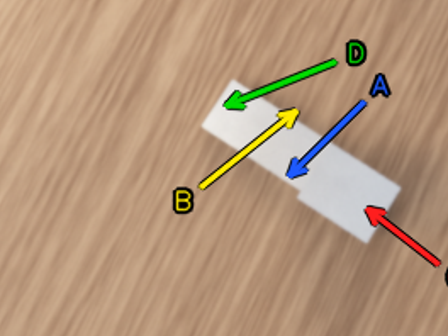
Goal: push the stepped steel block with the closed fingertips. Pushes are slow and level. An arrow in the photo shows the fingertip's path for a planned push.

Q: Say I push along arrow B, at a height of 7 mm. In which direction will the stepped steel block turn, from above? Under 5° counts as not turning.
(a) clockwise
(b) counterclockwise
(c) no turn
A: a
